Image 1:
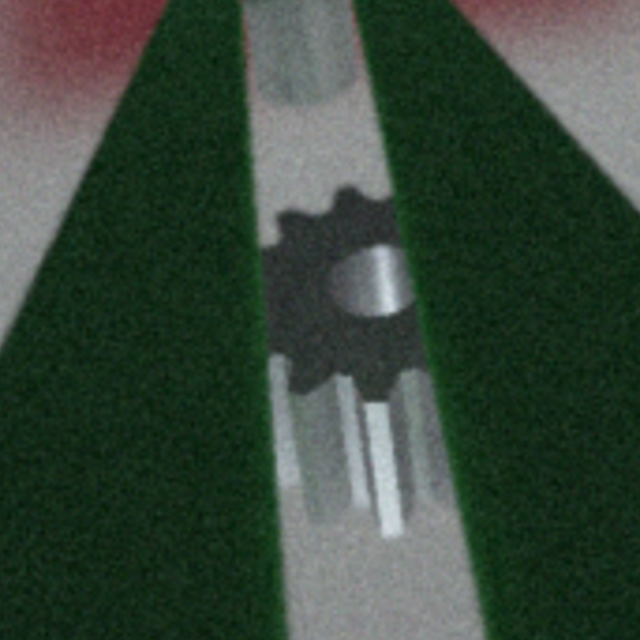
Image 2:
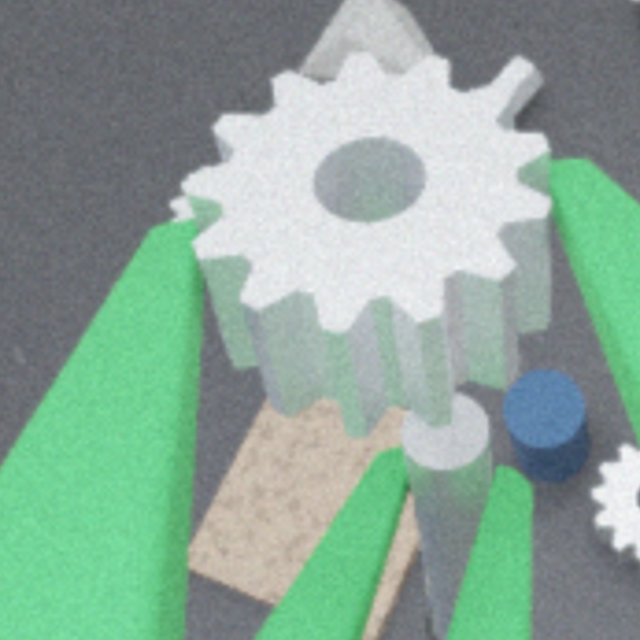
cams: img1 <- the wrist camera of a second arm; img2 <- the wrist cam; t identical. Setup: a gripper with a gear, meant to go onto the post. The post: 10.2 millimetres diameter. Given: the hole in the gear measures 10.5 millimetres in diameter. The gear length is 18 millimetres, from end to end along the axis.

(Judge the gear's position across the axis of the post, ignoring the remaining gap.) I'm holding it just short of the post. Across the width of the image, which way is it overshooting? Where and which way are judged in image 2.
To the left.

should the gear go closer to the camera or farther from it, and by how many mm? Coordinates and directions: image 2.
closer to the camera, 1.4 mm

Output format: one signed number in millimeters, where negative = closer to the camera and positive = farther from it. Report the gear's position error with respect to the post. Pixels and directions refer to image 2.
1.4

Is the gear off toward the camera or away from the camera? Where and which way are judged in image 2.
away from the camera
